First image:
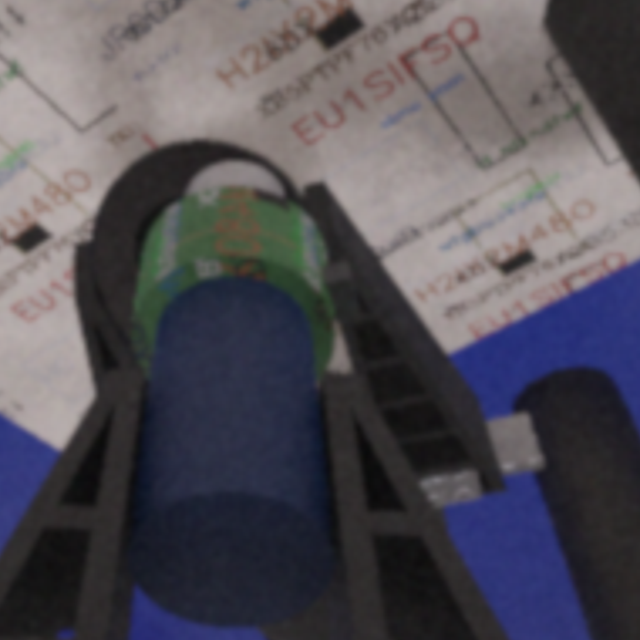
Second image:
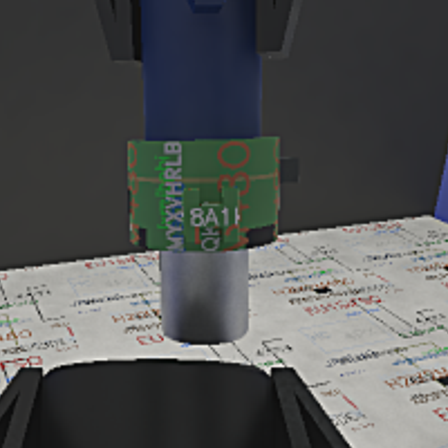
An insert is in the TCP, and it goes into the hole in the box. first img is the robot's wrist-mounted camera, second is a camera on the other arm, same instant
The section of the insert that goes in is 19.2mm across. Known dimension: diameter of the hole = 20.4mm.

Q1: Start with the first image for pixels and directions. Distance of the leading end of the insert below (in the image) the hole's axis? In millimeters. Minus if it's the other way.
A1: -9.0
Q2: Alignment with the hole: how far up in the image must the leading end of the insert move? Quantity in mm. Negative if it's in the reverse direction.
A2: -9.0
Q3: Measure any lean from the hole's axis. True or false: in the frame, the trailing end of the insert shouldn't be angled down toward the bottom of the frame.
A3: True
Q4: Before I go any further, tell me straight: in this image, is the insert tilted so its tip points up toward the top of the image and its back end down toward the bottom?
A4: Yes
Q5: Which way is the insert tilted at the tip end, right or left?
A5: Left
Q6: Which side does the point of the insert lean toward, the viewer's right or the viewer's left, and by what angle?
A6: The viewer's left, 5.3°
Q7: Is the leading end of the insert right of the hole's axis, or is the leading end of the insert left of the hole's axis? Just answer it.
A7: right
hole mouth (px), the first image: (183, 247)
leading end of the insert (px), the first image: (234, 204)
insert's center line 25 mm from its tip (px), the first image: (234, 279)
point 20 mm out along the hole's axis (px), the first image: (165, 255)
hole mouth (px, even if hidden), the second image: (142, 374)
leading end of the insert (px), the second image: (204, 331)
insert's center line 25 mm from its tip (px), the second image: (203, 219)
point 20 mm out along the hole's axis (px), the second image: (143, 281)
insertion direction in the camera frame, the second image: [0.00, 0.96, -0.28]
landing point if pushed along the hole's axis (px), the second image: (205, 377)
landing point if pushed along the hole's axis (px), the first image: (240, 203)
